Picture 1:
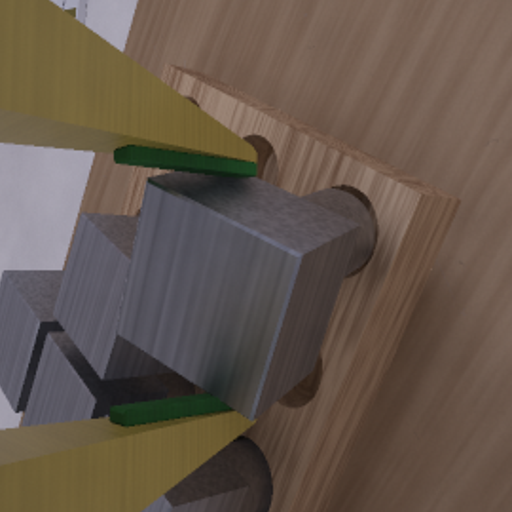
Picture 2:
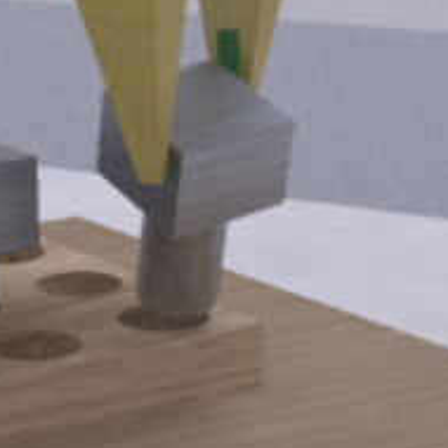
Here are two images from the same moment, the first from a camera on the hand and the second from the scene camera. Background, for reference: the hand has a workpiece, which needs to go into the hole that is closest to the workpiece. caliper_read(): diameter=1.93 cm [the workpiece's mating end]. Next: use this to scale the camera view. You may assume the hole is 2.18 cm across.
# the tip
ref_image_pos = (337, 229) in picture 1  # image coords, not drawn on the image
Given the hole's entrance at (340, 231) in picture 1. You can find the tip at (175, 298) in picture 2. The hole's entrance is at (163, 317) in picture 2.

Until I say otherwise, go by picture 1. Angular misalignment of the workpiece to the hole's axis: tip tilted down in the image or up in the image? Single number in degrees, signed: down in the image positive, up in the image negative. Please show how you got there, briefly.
Tip at (337, 229)
50 mm back along its center line: (206, 294)
If it were straight, that would be at (150, 216)
The difference has a component of 71.3 px down in the image
At about 5.95 px/mm, that's 71.3 / 5.95 = 12.0 mm
Its tail end leans asin(12.0 / 50) = 14° that way, so its tip points up in the image
Answer: -14
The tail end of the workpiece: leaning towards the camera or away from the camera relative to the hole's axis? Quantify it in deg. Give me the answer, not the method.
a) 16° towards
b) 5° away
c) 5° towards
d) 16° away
a
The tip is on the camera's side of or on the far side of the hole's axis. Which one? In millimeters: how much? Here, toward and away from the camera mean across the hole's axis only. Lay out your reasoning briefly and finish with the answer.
Picture 1: tip at (337, 229), hole at (340, 231)
Picture 2: tip at (175, 298), hole at (163, 317)
Let g be the gap along the axis, d the offset away from picture 1's camera, and s the offset downward in picture 1
s ≈ -0.4 mm
In picture 1 it looks 0.7 mm out along the axis: 0.65 g + 0.76 d = 0.7
In picture 2 it looks 4.3 mm out along the axis: 0.96 g + 0.16 d - 0.25 s = 4.3
Solving: g = 4.9 mm, d = -3.3 mm
Answer: Camera's side, 3.3 mm
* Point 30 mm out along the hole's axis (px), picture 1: (243, 225)
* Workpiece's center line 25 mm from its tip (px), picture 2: (186, 209)
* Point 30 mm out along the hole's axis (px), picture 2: (162, 191)
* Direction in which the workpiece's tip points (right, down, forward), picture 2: [-0.06, 0.83, 0.56]
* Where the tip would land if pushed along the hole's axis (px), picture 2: (176, 319)
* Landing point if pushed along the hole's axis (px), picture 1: (351, 230)
